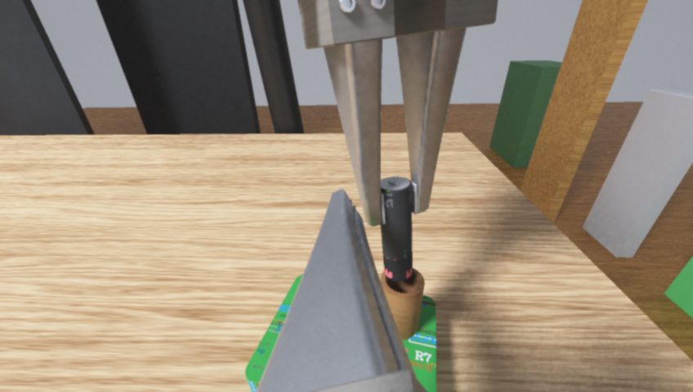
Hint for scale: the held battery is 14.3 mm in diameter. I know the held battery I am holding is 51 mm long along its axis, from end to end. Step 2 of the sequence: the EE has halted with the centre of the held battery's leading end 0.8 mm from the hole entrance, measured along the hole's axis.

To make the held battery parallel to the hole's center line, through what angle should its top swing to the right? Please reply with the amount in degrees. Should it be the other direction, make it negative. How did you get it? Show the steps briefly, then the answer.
Tip at x=398, y=271
50 mm back along its center line: x=394, y=182
If it were straight, that would be at x=406, y=183
The difference has a component of 12.6 px to the left
At about 2.42 px/mm, that's 12.6 / 2.42 = 5.2 mm
Its top leans asin(5.2 / 50) = 6° that way, so its tip points to the right
Answer: 6
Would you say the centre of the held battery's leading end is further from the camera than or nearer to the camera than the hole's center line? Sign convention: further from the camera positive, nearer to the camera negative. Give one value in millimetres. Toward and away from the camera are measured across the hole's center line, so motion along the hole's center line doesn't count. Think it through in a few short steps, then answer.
Tip at x=398, y=271, hole at x=402, y=279
Gap along the axis ≈ 0.8 mm
Pushed straight in, it lands at x=398, y=272
Its miss has a component of 6.2 px further from the camera
Scale that way ≈ 1.44 px/mm
Offset = 6.2 / 1.44 = 4.3 mm
Answer: 4.3
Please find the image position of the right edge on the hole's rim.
x=418, y=282
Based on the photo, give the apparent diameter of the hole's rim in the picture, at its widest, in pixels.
32 px
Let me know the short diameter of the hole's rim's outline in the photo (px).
23 px
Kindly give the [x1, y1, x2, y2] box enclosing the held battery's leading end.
[384, 262, 412, 282]
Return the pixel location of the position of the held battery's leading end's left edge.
x=384, y=270
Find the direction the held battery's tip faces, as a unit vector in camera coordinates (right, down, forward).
[0.12, 0.87, 0.48]
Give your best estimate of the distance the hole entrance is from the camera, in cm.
14.8 cm
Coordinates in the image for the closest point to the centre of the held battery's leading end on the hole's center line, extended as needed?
x=402, y=278
